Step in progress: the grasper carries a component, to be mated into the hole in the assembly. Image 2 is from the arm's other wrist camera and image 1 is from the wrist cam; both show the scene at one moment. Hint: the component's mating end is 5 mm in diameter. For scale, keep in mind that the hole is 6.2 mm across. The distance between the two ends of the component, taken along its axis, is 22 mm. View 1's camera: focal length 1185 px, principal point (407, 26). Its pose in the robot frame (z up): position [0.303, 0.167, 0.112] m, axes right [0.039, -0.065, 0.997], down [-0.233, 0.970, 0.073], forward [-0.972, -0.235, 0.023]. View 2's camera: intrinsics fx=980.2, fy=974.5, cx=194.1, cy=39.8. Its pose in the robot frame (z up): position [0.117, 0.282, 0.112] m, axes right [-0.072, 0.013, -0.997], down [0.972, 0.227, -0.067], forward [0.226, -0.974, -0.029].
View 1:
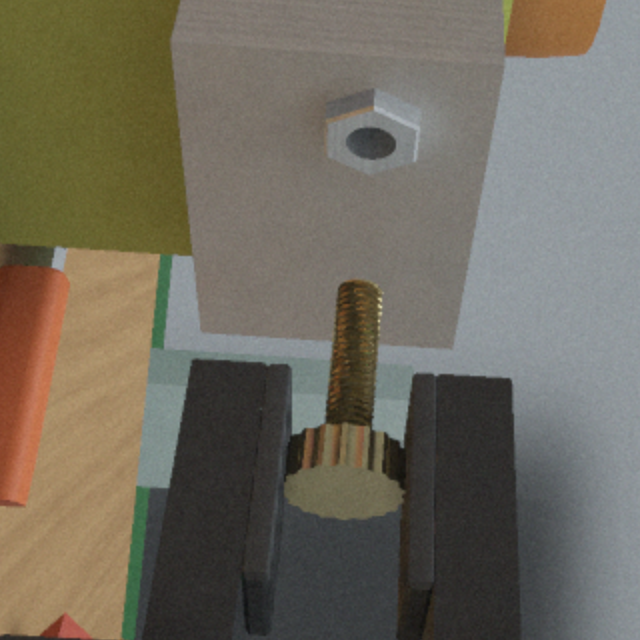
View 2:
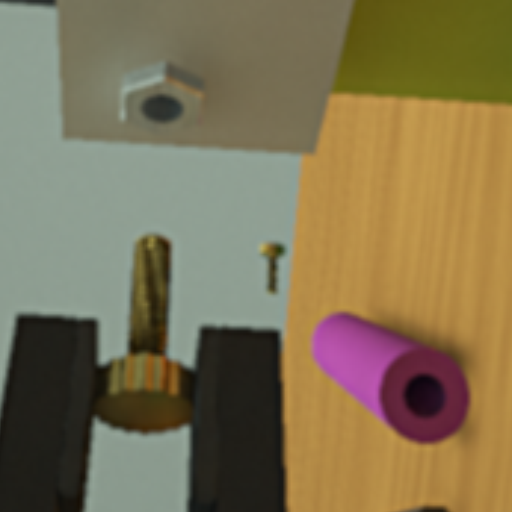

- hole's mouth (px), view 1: (371, 143)
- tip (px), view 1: (359, 290)
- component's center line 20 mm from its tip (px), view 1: (344, 469)
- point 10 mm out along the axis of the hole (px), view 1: (366, 210)
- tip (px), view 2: (153, 243)
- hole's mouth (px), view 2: (162, 108)
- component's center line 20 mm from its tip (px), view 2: (145, 392)
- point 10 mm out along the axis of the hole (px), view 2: (158, 164)
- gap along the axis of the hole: 21.8 mm
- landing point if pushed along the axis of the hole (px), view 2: (161, 115)
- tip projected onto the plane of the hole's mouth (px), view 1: (371, 135)
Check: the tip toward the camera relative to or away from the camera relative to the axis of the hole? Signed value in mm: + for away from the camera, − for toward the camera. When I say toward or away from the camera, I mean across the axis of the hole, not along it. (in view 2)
1.5
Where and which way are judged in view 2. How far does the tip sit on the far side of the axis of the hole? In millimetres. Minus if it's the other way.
1.5
